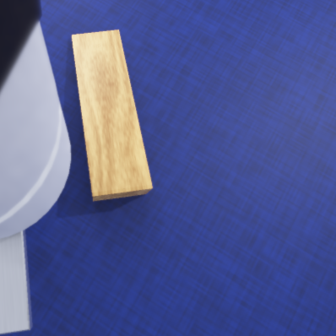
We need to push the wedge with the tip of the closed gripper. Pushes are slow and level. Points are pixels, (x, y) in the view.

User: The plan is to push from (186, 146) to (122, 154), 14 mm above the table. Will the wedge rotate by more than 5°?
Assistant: Yes.
